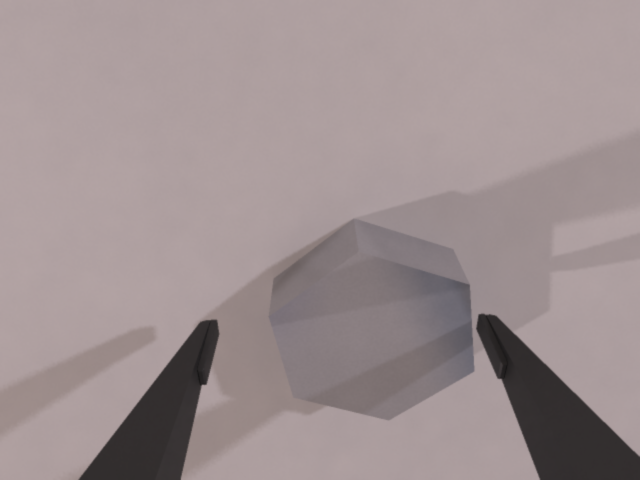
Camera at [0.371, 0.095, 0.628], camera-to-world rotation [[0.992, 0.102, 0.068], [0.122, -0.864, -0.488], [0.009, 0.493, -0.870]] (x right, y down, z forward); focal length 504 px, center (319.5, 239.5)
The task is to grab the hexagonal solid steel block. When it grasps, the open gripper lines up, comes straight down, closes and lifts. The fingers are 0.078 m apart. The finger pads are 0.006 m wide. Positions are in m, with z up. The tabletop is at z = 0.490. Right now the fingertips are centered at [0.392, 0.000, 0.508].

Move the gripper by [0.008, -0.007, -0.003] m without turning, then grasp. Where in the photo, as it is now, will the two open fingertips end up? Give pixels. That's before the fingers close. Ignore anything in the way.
[246, 339] and [494, 334]

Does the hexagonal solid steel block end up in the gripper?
Yes.

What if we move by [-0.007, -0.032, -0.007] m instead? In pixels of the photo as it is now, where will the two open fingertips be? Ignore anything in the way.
[198, 383] and [426, 379]

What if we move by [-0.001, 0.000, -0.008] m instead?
[218, 308] and [464, 303]

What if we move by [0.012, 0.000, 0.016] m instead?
[253, 366] and [535, 360]
